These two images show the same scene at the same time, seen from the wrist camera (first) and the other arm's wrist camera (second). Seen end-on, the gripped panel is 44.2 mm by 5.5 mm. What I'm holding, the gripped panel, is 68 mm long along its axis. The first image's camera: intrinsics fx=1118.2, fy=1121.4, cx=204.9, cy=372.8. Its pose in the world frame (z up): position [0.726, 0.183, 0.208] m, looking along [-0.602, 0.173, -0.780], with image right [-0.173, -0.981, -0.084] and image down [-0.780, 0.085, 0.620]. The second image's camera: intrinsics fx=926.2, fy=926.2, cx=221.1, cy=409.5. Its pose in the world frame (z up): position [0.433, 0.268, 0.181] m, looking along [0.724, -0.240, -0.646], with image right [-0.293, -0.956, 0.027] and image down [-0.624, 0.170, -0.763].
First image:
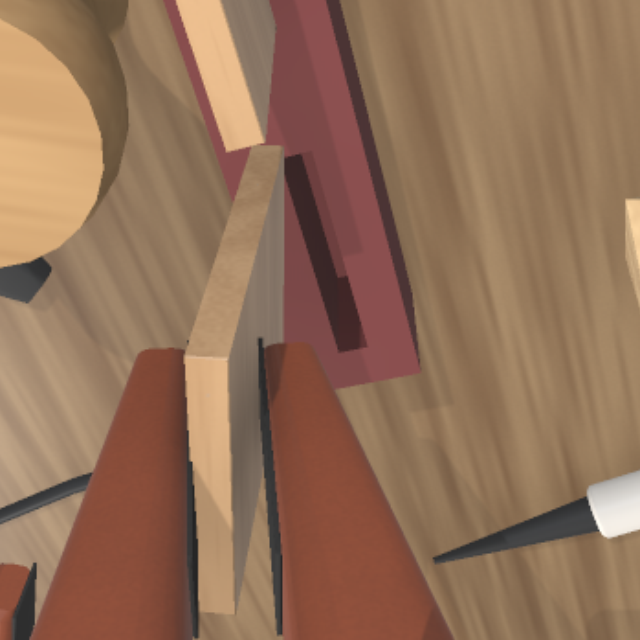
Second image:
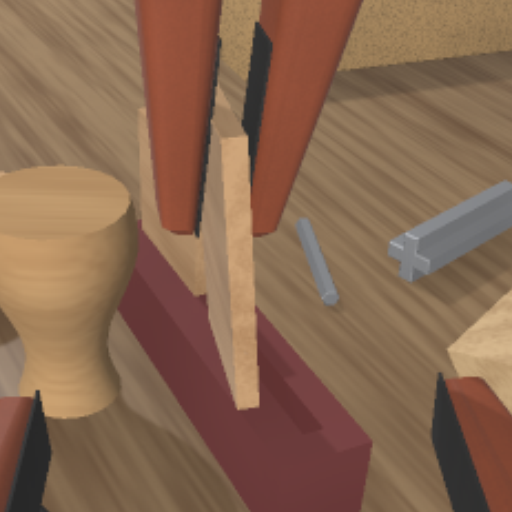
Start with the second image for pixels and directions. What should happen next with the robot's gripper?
Tilt the gripped panel's back end 5° to the right and 4° toward the viewer, pivoting on its leading end. Twist it 15° anticlockwise, as seen from its back end. Move the gripped panel 11 mm to the right and 1 mm toward the viewer. Then slide it straight in.
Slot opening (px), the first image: [326, 258]
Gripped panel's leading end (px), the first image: [268, 258]
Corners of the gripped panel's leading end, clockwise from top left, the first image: [252, 144], [284, 145], [283, 360], [255, 359]
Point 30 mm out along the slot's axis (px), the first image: [326, 355]
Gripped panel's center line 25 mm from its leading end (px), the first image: [251, 329]
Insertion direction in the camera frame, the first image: [0.08, -0.62, 0.78]
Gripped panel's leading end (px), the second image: [232, 360]
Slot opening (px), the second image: [272, 380]
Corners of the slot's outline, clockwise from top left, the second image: [227, 337], [246, 332], [323, 428], [303, 434]
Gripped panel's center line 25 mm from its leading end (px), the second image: [227, 276]
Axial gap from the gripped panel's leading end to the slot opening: 5 mm
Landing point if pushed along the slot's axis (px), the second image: [231, 376]
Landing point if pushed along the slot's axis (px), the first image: [270, 243]
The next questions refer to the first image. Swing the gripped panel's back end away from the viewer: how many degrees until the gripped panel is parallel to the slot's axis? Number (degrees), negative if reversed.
5
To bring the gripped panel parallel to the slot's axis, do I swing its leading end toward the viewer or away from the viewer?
Toward
